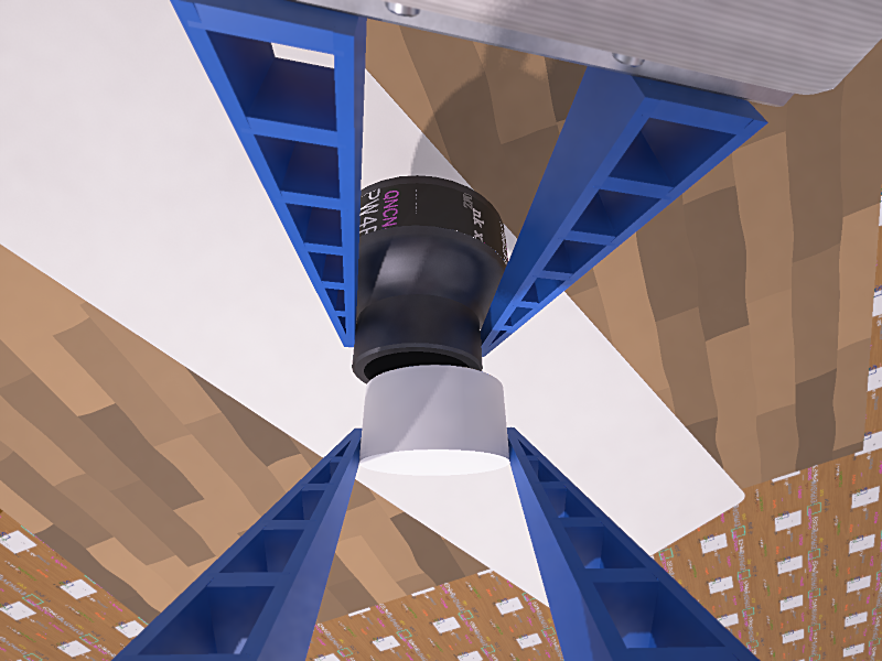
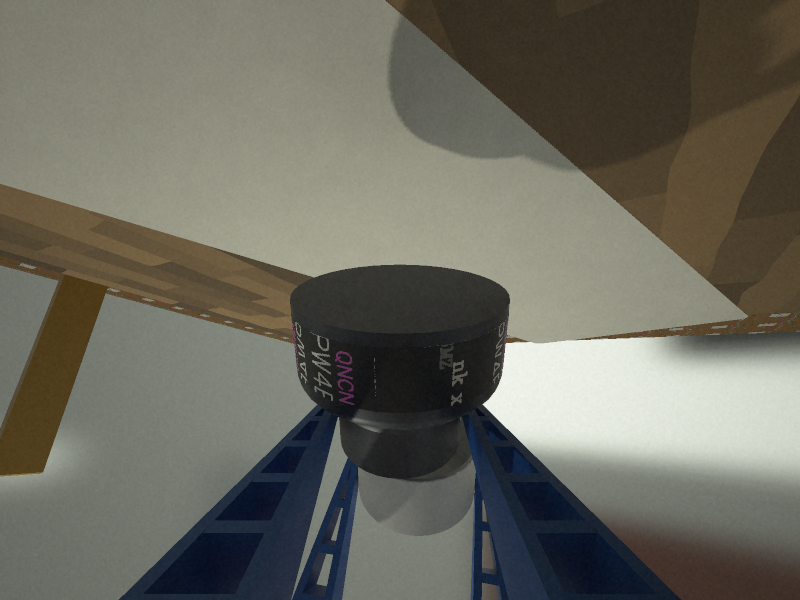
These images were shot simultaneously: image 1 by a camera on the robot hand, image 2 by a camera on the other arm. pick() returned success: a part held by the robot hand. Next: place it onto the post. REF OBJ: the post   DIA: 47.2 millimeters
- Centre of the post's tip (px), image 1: (417, 374)
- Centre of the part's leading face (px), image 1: (434, 391)
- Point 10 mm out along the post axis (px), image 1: (417, 400)
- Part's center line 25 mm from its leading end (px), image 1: (434, 460)
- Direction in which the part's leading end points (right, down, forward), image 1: [-0.01, -0.88, 0.47]
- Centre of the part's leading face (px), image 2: (417, 433)
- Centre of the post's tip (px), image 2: (400, 433)
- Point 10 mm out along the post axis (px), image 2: (400, 453)
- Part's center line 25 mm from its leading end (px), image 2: (416, 479)
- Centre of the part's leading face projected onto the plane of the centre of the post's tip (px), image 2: (417, 424)
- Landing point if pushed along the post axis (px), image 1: (434, 380)
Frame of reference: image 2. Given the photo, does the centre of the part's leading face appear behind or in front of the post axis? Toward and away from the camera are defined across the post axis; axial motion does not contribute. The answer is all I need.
Behind
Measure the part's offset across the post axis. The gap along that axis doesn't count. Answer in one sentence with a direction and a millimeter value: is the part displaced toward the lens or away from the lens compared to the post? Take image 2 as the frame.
It is displaced 5.6 mm away from the lens.
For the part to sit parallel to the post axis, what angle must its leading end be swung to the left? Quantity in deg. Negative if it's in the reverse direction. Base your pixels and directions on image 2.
0
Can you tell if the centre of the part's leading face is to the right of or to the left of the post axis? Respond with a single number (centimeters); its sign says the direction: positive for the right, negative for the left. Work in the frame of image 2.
0.70
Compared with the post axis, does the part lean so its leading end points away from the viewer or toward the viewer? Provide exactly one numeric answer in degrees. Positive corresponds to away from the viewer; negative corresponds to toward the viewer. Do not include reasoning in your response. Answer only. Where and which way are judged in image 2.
0
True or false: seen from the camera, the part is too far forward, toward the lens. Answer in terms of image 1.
False
